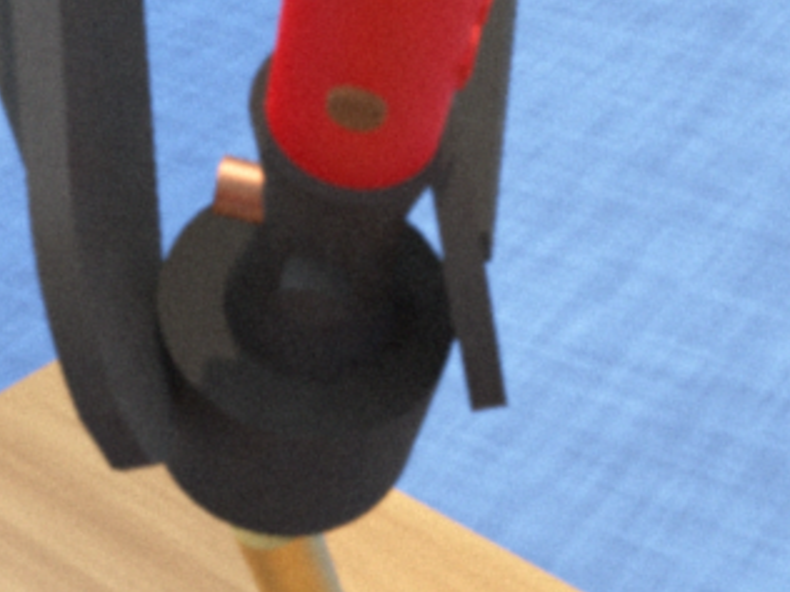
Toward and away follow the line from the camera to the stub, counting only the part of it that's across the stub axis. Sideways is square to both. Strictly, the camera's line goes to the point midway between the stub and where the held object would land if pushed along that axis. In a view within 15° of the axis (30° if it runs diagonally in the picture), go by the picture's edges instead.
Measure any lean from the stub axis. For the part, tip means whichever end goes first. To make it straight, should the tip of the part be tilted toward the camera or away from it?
The tip should be tilted 13° toward the camera.
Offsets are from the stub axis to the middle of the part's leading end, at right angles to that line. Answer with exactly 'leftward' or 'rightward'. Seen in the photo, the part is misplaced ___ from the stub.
rightward
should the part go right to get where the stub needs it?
no
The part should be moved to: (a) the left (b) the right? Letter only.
a
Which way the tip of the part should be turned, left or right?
It should be turned to the right.
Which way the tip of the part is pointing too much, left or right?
It points too much to the left.
